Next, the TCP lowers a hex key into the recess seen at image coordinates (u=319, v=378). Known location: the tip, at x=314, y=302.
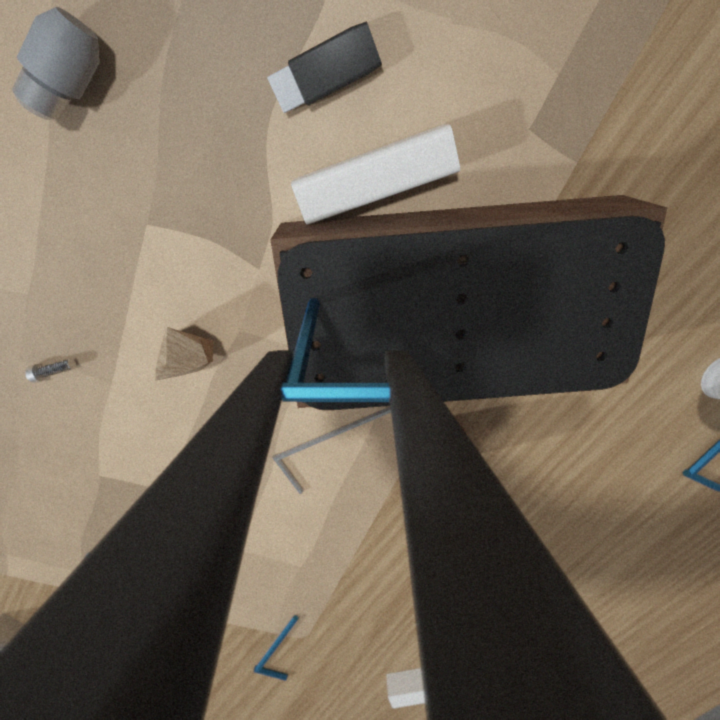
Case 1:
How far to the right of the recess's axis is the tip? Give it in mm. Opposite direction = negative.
-7
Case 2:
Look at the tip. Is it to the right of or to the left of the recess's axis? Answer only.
left
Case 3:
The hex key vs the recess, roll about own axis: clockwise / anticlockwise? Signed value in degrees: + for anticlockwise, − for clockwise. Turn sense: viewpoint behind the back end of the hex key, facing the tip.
-5
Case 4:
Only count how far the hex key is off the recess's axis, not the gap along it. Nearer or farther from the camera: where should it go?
farther
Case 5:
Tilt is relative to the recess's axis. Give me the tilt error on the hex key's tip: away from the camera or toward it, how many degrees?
Away from the camera, 2°
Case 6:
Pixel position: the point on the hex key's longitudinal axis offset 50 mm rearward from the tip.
x=301, y=355
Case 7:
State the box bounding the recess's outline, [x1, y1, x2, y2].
[314, 373, 325, 382]
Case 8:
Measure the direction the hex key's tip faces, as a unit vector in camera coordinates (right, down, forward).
[-0.01, -0.43, 0.90]
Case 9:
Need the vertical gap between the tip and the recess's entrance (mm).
2 mm
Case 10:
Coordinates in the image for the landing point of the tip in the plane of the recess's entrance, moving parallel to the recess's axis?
x=314, y=301
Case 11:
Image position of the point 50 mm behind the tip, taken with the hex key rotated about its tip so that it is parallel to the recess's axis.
x=304, y=360
